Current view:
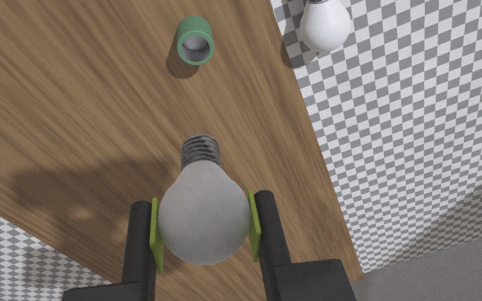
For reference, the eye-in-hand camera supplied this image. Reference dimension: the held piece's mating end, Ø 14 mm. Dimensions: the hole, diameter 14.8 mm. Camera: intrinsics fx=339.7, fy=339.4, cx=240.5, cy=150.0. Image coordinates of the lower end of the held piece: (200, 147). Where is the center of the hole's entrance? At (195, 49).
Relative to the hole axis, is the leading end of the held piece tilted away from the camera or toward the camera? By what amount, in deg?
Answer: 0°
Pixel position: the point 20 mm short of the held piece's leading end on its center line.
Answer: (203, 189)
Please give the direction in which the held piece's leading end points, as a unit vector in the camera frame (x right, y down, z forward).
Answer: [-0.14, -0.68, 0.72]
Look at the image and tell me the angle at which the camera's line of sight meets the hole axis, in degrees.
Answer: 26
